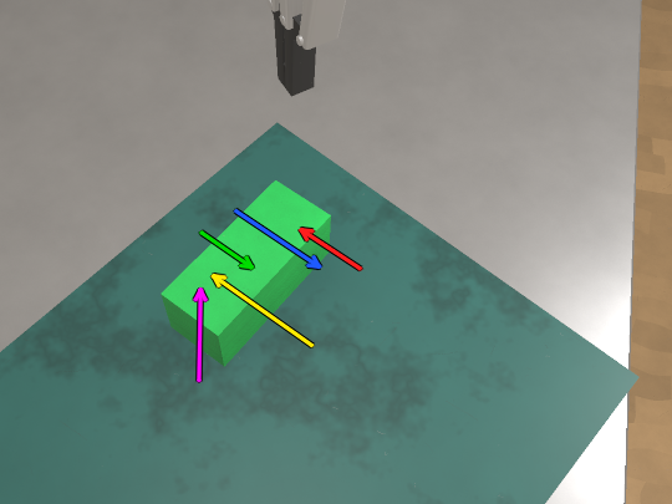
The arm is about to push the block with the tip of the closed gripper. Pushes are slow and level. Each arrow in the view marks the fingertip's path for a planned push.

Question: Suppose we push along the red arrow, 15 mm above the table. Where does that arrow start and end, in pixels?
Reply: From (360, 268) to (301, 229)

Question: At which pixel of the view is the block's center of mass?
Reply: (250, 271)

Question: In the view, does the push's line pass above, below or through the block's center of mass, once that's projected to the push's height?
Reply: Above it

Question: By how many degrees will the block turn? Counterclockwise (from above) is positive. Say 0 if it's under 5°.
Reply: 27
